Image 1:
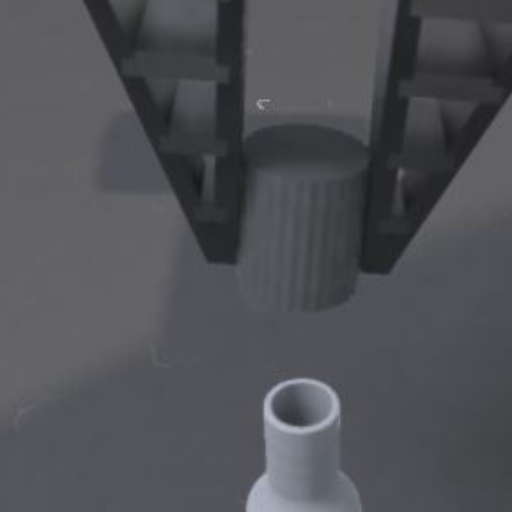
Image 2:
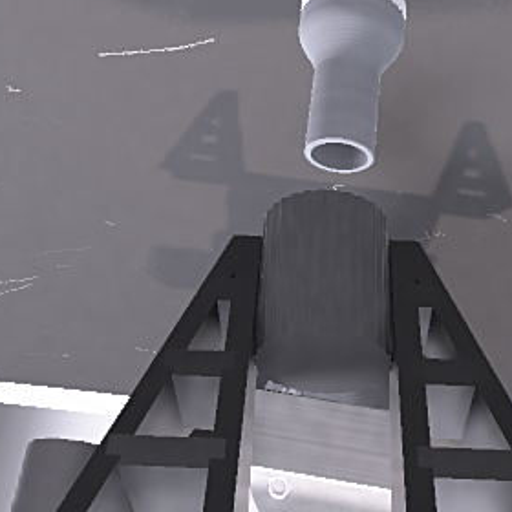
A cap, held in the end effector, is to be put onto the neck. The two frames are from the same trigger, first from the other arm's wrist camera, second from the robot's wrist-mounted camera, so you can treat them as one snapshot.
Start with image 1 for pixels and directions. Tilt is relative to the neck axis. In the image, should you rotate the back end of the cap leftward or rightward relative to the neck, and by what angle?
Leftward, 5°
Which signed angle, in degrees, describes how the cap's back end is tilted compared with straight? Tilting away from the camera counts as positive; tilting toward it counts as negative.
+8°
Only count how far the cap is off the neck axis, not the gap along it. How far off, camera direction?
9.1 mm too far from the camera.
